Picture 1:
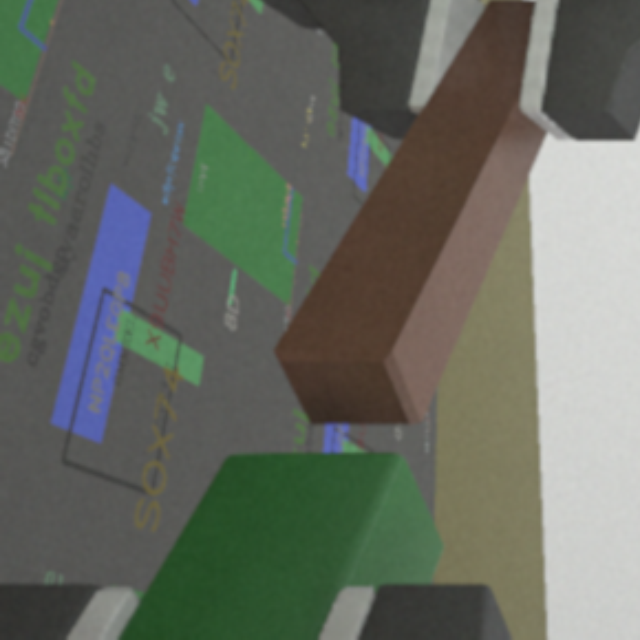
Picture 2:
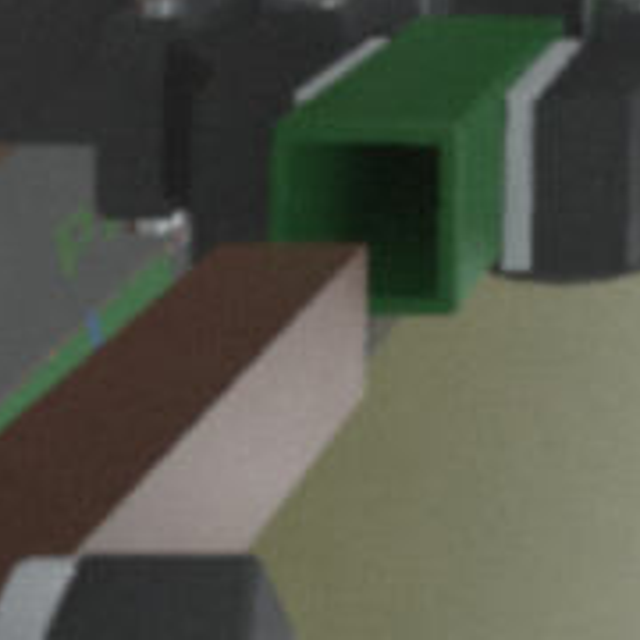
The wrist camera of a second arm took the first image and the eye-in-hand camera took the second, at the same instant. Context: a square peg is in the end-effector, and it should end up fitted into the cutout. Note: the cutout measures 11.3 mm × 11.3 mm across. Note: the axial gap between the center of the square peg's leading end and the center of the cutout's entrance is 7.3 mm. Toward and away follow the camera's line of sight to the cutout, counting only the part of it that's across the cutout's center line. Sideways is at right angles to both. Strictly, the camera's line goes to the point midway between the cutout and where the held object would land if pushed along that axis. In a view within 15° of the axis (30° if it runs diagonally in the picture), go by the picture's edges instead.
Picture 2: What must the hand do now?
Move the square peg 1.9 mm to the right and 3.8 mm toward the top of the picture. Then slide it straight in.
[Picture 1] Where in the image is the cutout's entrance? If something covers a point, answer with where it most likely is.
[341, 500]
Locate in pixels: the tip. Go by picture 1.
[346, 394]
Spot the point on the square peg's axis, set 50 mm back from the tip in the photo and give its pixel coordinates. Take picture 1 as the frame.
[524, 52]
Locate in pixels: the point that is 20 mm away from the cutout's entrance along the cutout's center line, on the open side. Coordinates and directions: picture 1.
[435, 304]
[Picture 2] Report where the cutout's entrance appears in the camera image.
[363, 220]
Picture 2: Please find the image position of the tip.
[295, 315]
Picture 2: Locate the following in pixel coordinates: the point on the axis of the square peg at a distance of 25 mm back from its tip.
[101, 519]
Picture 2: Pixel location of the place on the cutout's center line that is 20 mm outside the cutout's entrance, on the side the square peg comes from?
[242, 342]
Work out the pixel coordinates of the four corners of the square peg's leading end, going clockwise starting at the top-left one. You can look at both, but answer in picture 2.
[231, 249], [361, 249], [359, 380], [229, 380]
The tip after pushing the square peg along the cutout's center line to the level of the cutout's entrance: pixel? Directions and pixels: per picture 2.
[336, 272]
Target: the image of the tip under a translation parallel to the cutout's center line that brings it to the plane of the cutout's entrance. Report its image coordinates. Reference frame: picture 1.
[304, 474]
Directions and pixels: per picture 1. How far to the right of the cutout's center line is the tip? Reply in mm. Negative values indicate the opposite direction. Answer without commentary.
-3.6
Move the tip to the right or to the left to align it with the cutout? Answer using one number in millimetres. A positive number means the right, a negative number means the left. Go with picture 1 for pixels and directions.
3.6
